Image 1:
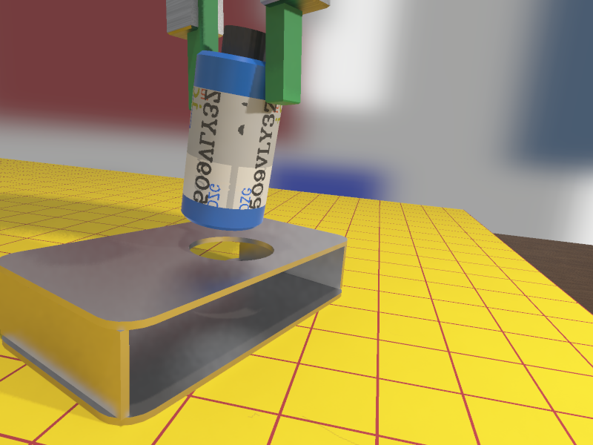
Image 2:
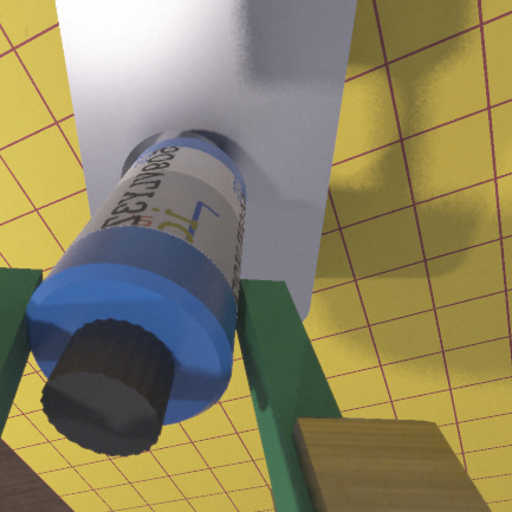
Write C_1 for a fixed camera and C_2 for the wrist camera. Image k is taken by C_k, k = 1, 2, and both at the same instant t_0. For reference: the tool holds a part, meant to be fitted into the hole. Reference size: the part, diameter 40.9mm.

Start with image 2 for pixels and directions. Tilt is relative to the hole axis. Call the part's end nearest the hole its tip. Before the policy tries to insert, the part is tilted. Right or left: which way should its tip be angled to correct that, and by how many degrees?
Left, 8 degrees

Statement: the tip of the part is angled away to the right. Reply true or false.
true

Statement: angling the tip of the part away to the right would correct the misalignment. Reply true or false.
false

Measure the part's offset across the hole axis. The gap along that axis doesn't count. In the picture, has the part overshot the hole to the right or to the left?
It has overshot to the right.

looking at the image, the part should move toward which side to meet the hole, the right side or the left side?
the left side

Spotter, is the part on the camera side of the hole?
Yes
